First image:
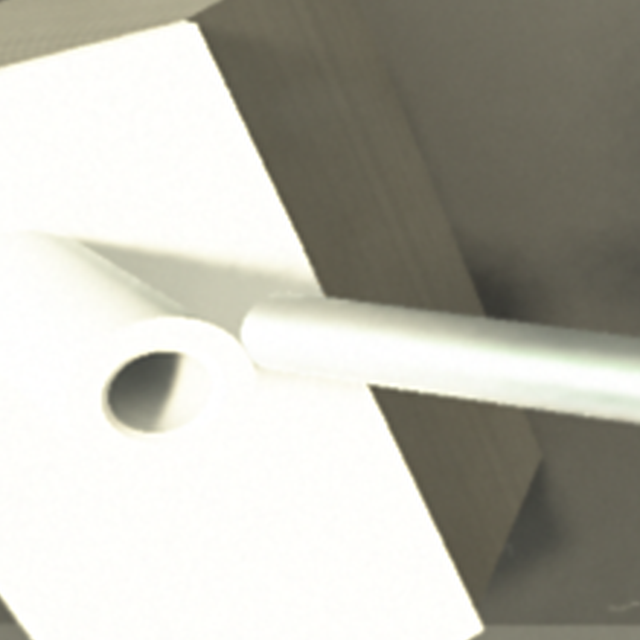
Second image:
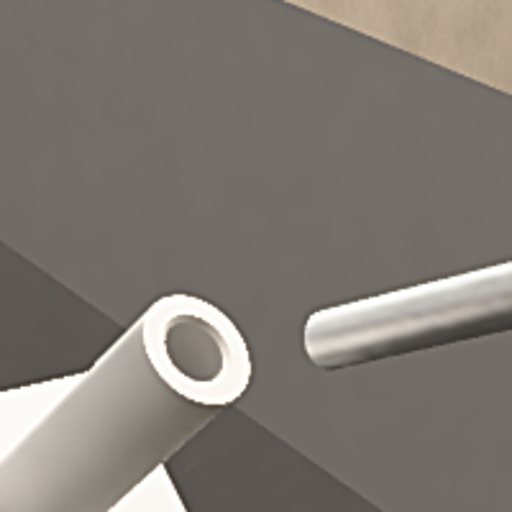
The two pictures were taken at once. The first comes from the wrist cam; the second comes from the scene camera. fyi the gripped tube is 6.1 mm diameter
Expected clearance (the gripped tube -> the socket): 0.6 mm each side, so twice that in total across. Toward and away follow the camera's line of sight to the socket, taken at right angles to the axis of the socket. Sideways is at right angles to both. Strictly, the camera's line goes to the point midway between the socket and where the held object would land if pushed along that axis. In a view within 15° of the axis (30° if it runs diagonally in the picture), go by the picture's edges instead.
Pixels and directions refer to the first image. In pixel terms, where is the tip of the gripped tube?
(280, 330)

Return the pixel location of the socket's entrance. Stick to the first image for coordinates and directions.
(164, 394)

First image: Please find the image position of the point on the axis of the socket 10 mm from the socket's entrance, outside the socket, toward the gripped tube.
(211, 428)

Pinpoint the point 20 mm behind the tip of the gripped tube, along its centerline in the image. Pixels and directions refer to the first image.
(488, 359)

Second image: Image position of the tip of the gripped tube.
(327, 340)

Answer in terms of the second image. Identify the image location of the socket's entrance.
(197, 349)

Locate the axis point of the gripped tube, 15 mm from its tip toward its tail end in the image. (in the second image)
(429, 315)

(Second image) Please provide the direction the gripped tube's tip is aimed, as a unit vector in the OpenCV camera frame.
[-0.59, 0.10, 0.80]

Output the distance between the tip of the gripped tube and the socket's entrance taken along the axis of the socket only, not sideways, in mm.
11.6 mm

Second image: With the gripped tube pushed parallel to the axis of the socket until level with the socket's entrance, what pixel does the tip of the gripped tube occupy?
(266, 394)

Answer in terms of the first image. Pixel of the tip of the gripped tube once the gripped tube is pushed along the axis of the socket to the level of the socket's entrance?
(222, 297)

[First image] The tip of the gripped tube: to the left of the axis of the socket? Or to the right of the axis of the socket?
Right

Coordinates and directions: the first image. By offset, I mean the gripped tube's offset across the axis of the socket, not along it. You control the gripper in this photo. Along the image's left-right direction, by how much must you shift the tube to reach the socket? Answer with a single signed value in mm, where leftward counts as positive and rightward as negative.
+5.9 mm

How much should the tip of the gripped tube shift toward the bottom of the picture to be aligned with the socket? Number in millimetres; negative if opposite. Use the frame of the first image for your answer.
+6.7

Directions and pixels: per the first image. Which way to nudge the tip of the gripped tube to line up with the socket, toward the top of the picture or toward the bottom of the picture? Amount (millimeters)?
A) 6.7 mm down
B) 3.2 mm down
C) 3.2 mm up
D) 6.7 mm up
A

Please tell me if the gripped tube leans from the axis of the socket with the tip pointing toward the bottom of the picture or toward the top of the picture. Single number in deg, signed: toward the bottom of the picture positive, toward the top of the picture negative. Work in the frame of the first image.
0

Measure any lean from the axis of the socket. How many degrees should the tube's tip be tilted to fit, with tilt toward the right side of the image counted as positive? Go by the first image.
20°
